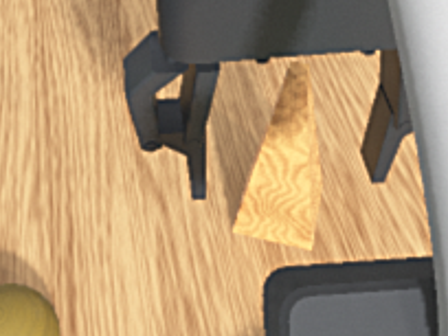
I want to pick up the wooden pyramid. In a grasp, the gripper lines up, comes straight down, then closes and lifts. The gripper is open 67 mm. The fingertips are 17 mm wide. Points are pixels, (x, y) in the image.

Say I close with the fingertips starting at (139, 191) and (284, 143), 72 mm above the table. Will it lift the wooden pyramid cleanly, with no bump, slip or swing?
No
